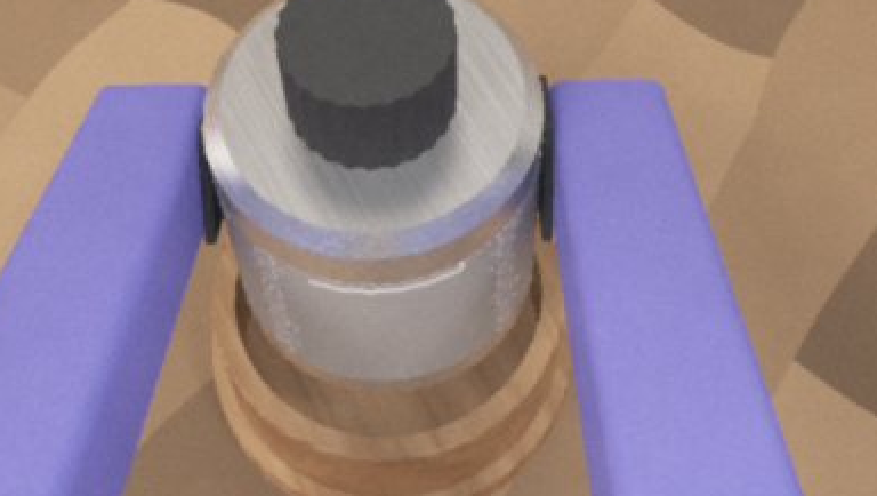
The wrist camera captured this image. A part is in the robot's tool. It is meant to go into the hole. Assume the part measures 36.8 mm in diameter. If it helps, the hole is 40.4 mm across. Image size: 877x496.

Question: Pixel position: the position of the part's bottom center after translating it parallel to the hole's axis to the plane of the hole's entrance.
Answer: (391, 284)

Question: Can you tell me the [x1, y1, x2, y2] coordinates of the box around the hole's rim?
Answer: [234, 156, 541, 435]

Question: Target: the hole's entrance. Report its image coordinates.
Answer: (388, 287)

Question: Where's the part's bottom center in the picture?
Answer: (389, 262)

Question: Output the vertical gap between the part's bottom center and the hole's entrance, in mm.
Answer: 6.5 mm

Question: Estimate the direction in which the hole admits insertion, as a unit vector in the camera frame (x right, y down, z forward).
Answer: [0.00, 0.57, 0.82]

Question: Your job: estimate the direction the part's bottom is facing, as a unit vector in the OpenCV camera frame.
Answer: [0.01, 0.58, 0.81]

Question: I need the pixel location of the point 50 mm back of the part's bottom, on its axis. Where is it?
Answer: (365, 33)
